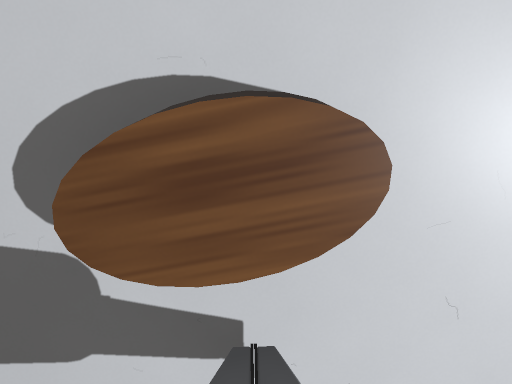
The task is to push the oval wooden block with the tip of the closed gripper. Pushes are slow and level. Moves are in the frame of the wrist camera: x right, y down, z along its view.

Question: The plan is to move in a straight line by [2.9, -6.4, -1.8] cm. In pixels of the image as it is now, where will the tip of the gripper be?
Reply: [382, 113]

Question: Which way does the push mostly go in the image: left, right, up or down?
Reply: up

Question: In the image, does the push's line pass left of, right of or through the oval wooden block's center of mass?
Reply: Right of it

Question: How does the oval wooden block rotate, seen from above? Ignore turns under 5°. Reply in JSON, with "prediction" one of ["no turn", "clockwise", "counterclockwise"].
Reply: {"prediction": "counterclockwise"}

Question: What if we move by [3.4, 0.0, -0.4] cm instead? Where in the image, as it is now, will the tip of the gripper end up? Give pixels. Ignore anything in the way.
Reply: [384, 369]

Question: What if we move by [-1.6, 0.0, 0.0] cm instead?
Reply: [195, 363]

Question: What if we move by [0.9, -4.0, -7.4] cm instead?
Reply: [346, 249]
